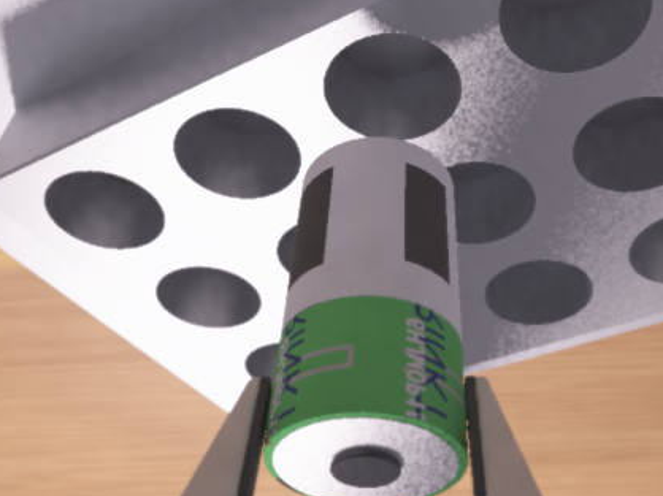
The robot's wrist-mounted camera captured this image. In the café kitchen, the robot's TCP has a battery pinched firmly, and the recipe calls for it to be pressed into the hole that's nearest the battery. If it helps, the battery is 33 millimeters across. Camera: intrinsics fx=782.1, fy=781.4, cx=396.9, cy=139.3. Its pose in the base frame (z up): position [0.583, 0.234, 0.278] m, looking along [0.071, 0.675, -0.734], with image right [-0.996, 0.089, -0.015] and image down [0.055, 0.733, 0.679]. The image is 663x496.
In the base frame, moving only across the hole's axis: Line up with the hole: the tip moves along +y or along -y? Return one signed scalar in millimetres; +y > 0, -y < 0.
-4.4

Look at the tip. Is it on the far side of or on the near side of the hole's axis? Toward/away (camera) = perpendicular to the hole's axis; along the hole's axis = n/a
far side

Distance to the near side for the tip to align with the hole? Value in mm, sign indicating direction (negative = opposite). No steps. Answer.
4.7

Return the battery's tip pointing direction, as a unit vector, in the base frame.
[0.00, 0.01, -1.00]

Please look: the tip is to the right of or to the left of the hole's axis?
left

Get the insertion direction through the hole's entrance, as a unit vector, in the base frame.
[0.00, 0.00, -1.00]

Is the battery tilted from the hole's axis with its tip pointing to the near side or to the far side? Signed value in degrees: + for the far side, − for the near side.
1

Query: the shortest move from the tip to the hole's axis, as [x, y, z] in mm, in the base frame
[-3.0, -4.4, 0.0]

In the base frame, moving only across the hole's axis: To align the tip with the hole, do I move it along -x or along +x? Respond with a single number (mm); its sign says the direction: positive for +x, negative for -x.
-3.0

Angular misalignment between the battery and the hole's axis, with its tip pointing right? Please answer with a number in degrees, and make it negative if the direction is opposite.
0

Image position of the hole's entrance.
[392, 90]

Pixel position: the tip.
[377, 191]

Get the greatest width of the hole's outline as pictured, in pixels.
139

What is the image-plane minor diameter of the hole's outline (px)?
107

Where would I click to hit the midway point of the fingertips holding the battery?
[368, 384]

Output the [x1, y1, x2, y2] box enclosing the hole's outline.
[322, 33, 461, 140]

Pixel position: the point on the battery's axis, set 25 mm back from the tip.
[373, 284]

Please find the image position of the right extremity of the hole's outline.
[461, 93]

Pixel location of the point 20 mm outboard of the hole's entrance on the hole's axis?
[390, 146]

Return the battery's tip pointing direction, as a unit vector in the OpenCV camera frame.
[0.01, -0.67, 0.74]

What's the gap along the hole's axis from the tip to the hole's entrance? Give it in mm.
29.4 mm

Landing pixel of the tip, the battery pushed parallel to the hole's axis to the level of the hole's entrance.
[381, 104]

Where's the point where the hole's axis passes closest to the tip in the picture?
[389, 177]

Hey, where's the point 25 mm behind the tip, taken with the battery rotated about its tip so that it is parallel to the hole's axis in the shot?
[373, 285]
